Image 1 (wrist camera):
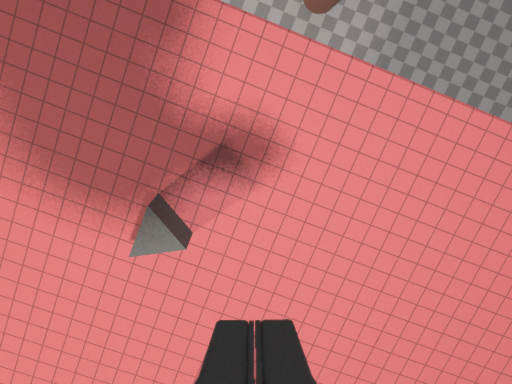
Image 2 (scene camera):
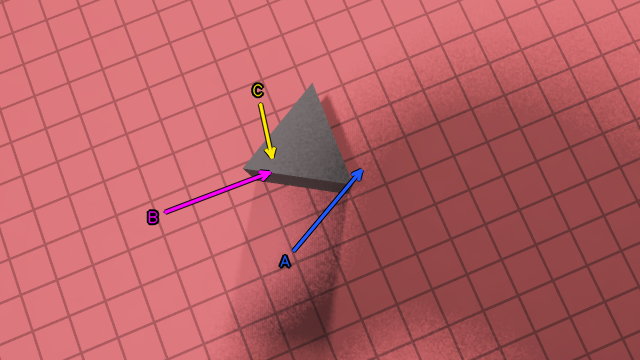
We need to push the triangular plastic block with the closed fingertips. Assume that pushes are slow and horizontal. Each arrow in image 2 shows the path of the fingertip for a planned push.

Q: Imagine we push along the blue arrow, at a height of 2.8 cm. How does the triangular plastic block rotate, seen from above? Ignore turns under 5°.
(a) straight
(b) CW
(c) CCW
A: c
